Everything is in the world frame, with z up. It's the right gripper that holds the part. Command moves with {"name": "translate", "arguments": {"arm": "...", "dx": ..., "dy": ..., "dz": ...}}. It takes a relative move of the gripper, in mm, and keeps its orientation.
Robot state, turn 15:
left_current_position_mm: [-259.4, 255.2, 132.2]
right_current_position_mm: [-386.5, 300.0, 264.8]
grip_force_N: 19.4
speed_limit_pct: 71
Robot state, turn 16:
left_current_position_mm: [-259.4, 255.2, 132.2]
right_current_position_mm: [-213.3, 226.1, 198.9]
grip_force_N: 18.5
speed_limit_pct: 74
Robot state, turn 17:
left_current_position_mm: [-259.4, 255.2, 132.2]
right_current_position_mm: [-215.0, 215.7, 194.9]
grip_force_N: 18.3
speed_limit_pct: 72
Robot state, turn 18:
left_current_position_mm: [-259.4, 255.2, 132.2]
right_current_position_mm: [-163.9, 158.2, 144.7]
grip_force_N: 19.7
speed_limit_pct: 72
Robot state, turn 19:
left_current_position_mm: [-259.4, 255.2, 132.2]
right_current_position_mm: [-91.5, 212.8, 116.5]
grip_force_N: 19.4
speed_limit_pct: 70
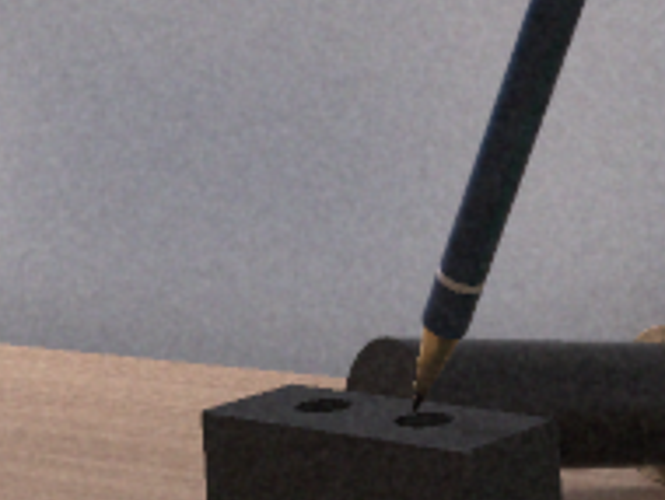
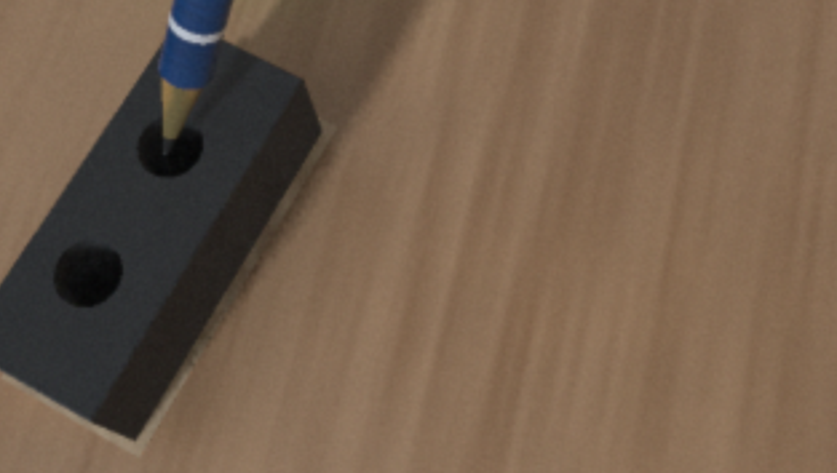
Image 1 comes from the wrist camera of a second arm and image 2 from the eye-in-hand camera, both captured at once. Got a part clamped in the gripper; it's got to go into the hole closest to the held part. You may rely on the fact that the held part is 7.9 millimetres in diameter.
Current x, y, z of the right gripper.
[-91.5, 212.8, 116.5]
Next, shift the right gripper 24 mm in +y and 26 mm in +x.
{"name": "translate", "arguments": {"arm": "right", "dx": 26.0, "dy": 24.0, "dz": 0.0}}
